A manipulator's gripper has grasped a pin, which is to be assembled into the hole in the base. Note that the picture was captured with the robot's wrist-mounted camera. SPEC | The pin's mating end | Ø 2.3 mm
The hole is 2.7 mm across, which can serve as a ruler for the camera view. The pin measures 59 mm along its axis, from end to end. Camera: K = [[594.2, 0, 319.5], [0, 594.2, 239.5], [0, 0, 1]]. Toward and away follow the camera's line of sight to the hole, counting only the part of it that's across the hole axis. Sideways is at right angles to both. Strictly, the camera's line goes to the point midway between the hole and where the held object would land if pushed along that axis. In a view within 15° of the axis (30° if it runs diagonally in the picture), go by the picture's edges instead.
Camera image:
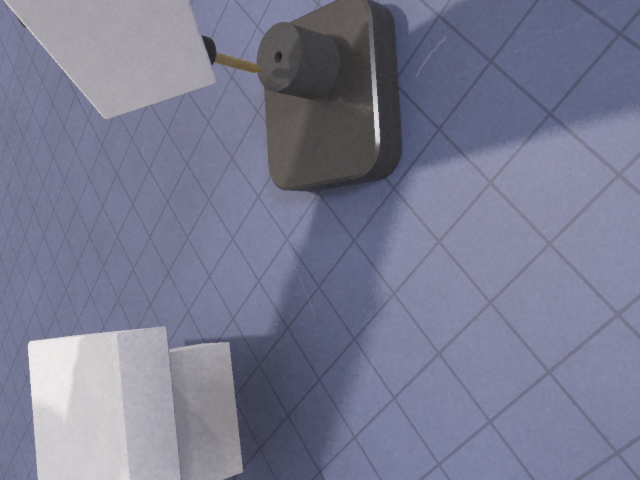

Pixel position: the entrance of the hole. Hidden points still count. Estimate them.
(278, 57)
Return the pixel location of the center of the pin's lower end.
(263, 70)
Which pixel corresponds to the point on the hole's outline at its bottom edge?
(276, 62)
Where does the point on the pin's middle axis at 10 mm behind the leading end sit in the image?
(233, 62)
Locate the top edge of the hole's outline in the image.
(279, 51)
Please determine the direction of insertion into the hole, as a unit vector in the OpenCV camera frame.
[0.70, -0.02, 0.72]
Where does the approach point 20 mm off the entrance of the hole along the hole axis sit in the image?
(208, 38)
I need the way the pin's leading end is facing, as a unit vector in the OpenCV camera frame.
[0.60, -0.04, 0.80]
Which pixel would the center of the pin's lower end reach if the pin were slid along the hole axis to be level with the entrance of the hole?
(270, 72)
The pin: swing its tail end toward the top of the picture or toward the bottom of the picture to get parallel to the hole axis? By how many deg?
1 degree down
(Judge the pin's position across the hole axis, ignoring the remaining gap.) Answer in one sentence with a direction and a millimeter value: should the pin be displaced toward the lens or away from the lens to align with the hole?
It should be displaced 1.8 mm toward the lens.
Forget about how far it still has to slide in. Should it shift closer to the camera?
Yes
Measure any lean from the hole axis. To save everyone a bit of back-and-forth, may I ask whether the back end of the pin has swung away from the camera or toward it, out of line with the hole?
Toward
